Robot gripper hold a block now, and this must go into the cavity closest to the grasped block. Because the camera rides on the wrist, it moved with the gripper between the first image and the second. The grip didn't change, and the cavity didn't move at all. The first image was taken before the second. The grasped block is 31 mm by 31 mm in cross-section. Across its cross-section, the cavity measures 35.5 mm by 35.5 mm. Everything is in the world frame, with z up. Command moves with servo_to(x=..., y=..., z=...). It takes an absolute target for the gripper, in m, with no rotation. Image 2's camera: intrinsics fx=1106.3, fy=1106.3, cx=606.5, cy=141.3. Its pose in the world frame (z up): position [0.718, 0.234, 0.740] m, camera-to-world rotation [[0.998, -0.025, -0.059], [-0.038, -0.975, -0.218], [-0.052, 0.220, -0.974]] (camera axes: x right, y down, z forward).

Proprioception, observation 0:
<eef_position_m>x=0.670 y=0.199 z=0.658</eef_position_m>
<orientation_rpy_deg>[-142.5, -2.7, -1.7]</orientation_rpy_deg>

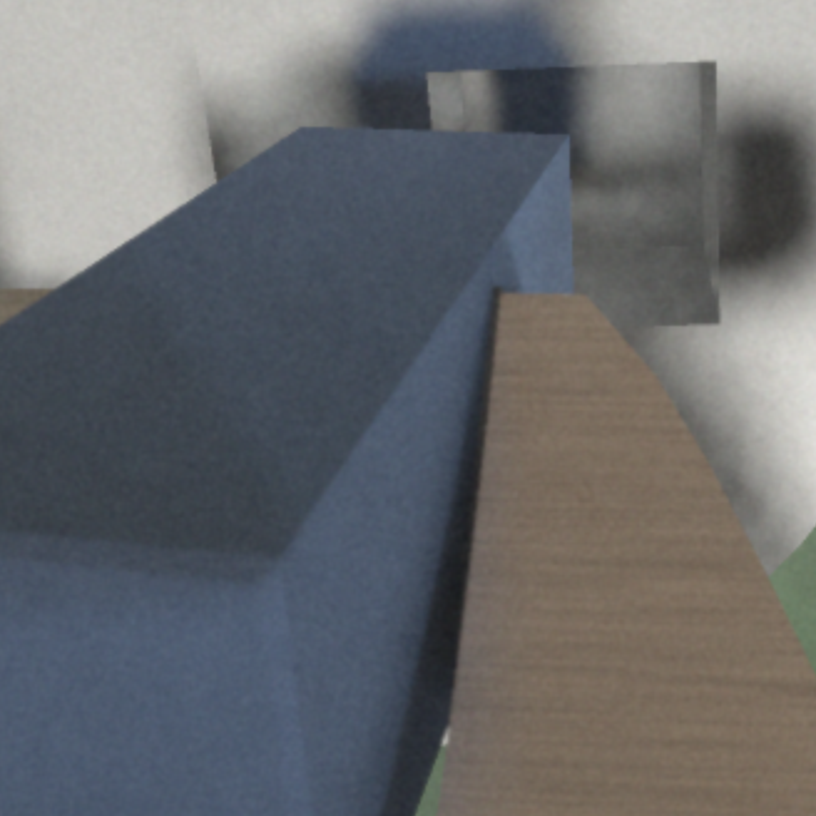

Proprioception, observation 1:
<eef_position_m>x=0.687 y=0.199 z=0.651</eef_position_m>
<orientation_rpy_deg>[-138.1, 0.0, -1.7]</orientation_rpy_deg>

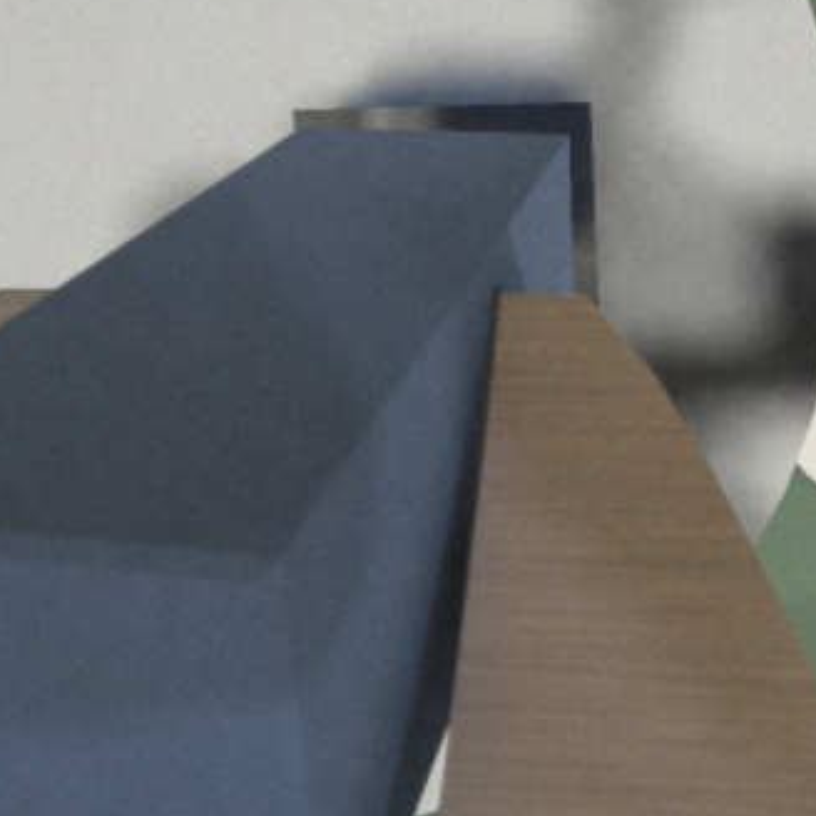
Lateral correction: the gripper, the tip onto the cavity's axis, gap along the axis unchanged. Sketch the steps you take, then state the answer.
Now at x=0.687 y=0.199 z=0.651
Move by x=0.000 y=-0.001 z=0.000
x: 0.687 + 0.000 = 0.687
y: 0.199 - 0.001 = 0.198
z: 0.651 + 0.000 = 0.651
=> servo_to(x=0.687, y=0.198, z=0.651)

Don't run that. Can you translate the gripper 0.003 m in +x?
servo_to(x=0.690, y=0.199, z=0.651)

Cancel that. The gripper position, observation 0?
x=0.670 y=0.199 z=0.658
